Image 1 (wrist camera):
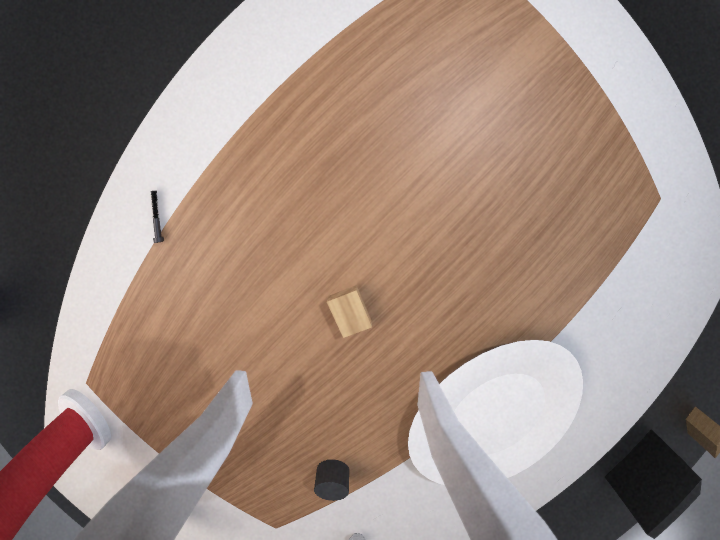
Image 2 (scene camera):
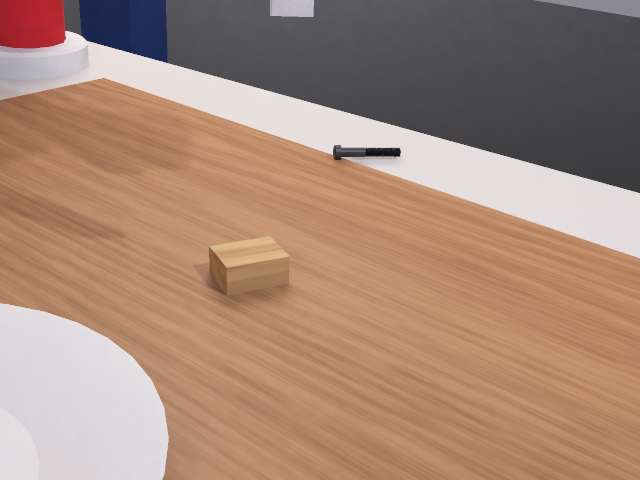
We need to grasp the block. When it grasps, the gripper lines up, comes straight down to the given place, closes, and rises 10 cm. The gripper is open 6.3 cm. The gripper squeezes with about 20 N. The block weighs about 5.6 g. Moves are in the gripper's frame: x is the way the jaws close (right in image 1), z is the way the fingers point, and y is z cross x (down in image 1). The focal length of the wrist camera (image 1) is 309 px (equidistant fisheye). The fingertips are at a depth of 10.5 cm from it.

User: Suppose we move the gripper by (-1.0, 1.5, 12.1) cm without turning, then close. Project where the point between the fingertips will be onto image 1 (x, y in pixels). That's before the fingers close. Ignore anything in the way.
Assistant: (332, 312)

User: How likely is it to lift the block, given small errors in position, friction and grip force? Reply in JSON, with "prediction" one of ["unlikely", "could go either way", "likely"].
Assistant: {"prediction": "likely"}

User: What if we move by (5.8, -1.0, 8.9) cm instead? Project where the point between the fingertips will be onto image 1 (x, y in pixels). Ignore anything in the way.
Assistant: (435, 291)

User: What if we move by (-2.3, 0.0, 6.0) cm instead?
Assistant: (299, 326)

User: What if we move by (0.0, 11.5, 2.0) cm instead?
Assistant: (345, 513)

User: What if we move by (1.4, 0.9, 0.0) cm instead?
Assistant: (370, 411)
